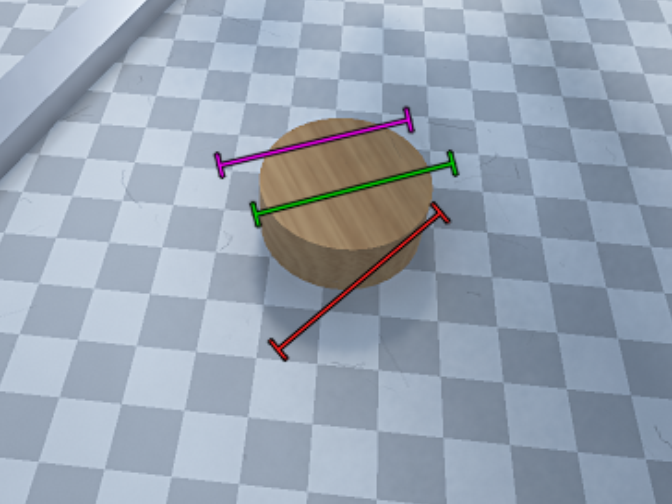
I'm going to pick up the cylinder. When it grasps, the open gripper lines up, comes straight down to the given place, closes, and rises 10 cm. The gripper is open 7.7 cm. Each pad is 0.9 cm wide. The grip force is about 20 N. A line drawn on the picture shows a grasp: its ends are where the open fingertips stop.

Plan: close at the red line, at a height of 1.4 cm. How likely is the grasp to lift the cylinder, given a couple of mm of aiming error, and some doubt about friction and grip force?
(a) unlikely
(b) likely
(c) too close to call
a
